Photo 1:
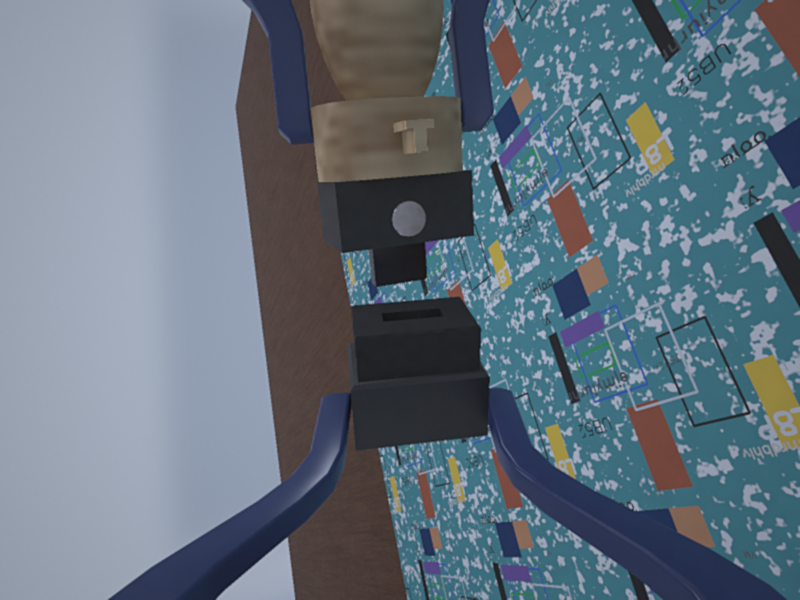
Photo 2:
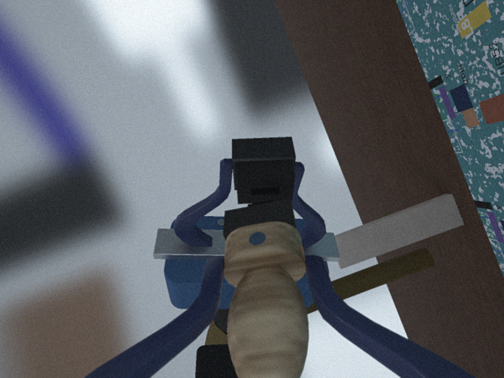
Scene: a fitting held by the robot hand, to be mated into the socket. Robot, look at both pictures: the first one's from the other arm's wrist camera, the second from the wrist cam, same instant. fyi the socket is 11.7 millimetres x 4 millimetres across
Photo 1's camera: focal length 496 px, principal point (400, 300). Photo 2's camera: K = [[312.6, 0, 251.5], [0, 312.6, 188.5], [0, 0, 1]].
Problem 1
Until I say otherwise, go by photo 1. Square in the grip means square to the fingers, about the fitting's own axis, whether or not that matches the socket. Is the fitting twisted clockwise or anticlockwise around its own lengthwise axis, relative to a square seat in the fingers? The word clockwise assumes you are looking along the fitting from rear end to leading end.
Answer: anticlockwise
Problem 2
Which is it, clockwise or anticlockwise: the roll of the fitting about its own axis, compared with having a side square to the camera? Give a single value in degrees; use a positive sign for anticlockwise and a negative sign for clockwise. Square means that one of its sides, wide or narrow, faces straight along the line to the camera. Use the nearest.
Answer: 19
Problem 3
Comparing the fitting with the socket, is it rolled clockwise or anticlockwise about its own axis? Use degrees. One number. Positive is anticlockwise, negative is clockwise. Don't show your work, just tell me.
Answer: 12
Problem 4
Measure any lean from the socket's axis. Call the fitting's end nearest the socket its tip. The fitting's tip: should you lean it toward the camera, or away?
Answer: away
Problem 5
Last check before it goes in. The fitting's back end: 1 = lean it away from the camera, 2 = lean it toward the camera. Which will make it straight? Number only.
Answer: 2
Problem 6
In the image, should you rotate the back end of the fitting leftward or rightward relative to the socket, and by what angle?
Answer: Rightward, 2°
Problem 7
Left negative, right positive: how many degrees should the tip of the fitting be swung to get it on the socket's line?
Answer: -2°
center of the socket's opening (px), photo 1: (412, 314)
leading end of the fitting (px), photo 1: (399, 281)
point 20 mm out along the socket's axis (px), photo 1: (409, 212)
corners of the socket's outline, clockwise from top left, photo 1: (381, 313), (439, 308), (443, 316), (383, 321)
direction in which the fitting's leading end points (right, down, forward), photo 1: [0.07, 0.96, 0.27]
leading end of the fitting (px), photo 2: (261, 204)
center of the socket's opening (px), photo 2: (265, 191)
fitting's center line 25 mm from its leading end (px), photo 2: (263, 255)
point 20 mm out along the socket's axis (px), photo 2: (269, 231)
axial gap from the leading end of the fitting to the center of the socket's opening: 7.0 mm
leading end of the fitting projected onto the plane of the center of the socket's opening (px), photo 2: (260, 191)
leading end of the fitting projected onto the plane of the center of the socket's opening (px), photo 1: (401, 315)
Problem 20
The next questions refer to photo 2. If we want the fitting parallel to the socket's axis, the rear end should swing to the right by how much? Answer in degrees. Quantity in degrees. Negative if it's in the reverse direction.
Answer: 1
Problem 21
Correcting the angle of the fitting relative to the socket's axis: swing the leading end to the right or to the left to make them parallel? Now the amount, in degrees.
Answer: 1 degree left
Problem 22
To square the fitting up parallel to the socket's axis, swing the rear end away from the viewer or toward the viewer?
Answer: away
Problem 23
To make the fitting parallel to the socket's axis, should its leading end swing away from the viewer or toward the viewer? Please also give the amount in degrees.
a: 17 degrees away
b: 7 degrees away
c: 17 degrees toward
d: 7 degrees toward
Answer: d
